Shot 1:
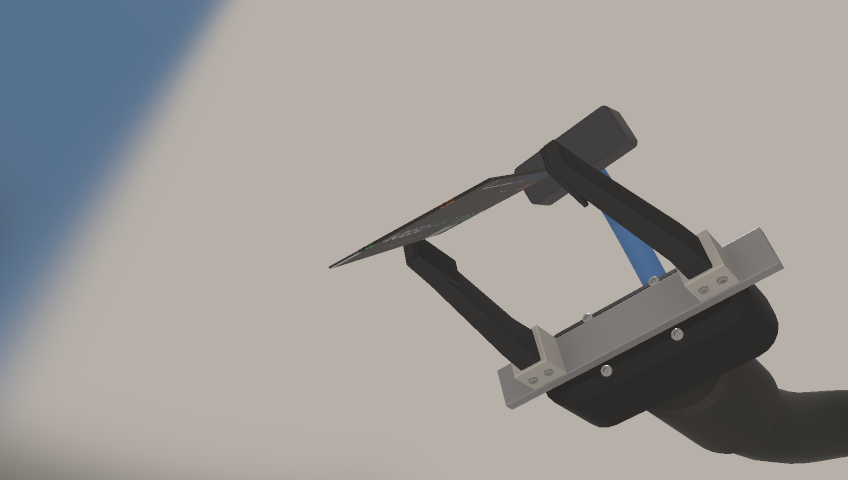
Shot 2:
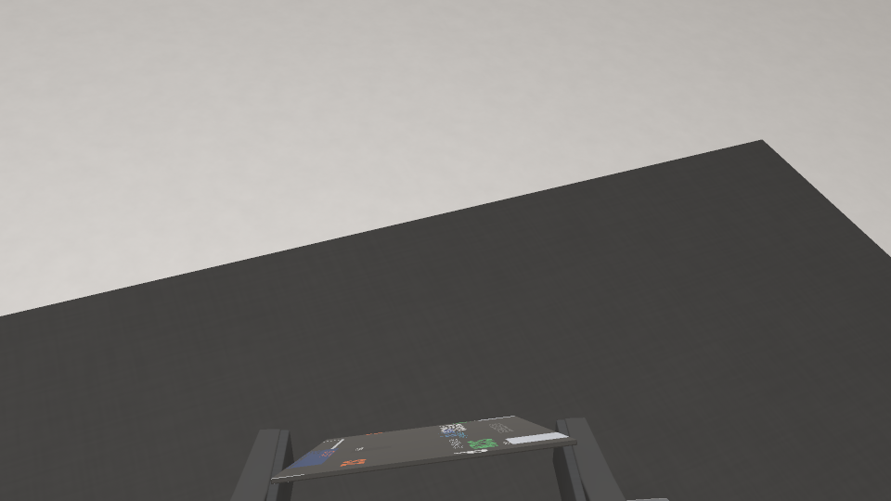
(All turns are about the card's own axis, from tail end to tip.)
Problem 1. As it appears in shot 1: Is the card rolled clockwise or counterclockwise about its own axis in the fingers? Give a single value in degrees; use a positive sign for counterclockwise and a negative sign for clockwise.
-5
